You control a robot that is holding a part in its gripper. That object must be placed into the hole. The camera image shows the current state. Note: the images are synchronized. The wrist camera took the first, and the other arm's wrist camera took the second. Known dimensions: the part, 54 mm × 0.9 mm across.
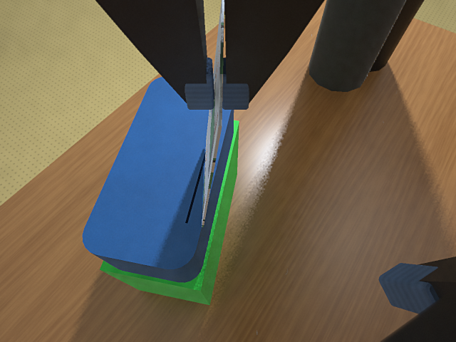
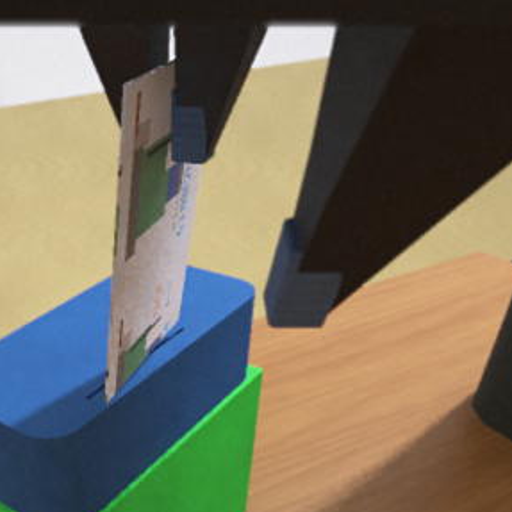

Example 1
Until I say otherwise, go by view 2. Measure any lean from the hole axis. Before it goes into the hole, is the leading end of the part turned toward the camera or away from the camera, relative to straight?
away

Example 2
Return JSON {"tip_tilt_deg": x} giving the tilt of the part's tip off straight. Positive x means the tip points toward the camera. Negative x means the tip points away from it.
{"tip_tilt_deg": -5}

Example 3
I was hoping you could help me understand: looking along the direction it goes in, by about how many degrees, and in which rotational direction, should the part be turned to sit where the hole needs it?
11° clockwise

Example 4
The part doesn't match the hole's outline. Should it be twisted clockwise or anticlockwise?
clockwise

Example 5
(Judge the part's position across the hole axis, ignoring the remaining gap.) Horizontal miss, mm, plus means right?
2.0 mm

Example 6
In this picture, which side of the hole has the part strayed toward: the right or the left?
It has strayed toward the right.

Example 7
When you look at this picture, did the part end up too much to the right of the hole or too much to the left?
right

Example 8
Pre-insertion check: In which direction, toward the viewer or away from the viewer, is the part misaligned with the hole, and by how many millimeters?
Toward the viewer, 4.3 mm

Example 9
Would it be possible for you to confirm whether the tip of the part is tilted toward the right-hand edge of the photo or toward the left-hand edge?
It is tilted toward the left-hand edge.

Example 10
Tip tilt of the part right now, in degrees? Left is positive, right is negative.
+6°

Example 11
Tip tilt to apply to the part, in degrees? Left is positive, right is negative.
-6°
